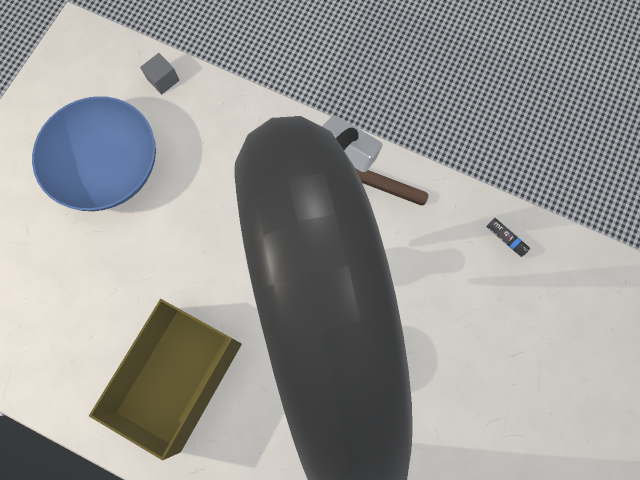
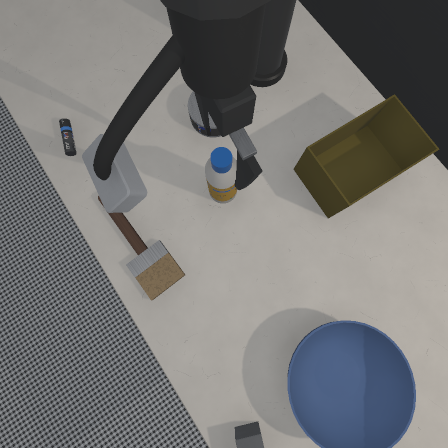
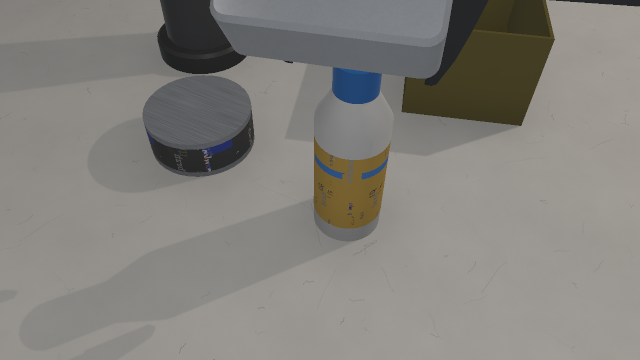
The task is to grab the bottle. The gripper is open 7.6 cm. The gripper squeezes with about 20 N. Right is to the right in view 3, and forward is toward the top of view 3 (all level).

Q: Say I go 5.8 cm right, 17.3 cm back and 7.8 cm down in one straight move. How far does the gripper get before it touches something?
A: All the way
